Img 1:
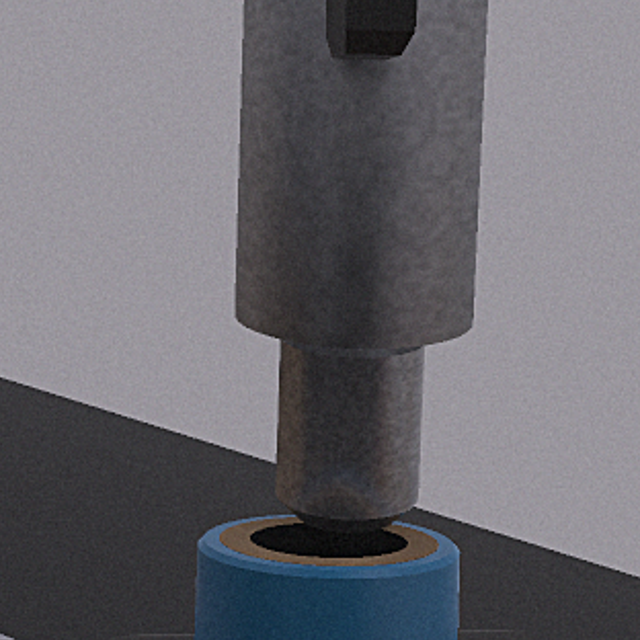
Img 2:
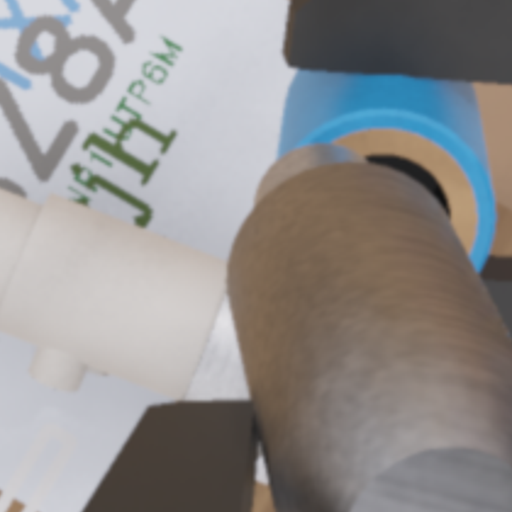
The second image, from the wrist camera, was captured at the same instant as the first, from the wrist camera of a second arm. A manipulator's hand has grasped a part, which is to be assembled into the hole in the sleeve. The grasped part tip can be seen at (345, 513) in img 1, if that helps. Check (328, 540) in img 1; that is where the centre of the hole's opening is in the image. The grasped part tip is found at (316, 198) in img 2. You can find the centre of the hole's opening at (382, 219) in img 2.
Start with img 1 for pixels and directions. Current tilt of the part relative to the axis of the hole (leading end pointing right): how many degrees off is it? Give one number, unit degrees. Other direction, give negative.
0
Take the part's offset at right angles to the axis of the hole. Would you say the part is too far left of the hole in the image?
No
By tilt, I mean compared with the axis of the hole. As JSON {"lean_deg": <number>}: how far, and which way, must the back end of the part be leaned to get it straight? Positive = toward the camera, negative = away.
{"lean_deg": -10}
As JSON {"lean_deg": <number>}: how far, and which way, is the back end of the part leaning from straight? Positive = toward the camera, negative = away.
{"lean_deg": 10}
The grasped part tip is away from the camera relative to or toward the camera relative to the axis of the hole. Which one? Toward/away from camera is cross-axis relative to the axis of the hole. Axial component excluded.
away
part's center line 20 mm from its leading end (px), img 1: (356, 230)
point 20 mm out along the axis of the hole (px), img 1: (338, 237)
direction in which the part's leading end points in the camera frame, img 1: [-0.03, 0.99, 0.12]
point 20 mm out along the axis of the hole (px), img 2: (383, 329)
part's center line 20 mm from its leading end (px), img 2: (357, 310)
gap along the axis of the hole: 0.7 mm
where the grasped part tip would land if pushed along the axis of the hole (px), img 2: (316, 195)
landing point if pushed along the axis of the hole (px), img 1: (345, 524)
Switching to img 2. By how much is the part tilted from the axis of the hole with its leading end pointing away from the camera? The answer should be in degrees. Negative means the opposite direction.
-1
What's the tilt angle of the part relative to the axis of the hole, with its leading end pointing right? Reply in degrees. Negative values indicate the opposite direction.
-9
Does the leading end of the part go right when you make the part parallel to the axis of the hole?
yes
